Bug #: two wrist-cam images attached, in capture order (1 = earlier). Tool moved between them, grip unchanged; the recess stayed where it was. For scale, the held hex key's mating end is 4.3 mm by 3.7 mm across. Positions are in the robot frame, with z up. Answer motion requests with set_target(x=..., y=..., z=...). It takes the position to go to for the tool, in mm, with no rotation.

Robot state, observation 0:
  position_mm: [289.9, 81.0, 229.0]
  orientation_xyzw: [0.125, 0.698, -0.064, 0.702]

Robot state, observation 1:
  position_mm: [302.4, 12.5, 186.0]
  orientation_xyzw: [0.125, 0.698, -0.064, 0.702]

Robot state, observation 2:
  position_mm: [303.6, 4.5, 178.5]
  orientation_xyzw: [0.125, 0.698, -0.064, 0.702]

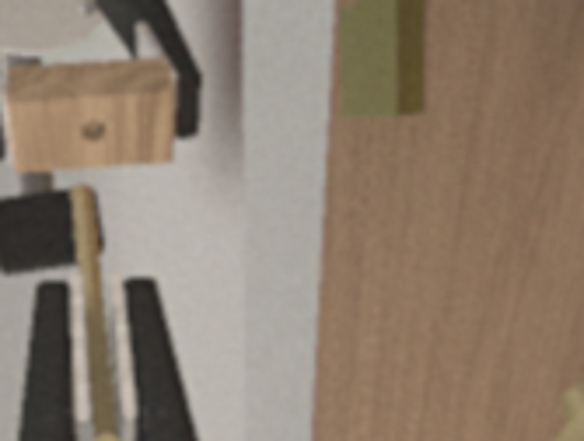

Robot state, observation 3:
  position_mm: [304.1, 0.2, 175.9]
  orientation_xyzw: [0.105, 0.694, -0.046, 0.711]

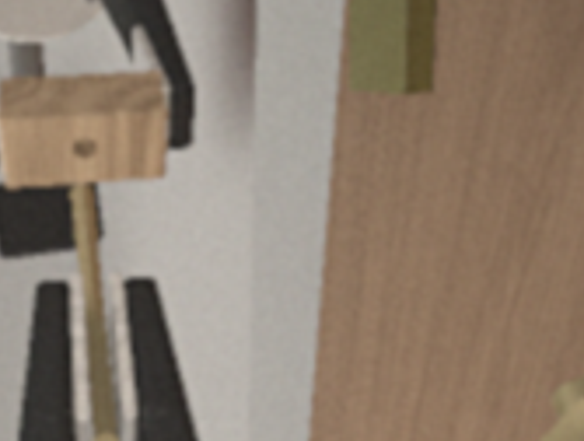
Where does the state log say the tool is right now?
[304.1, 0.2, 175.9]
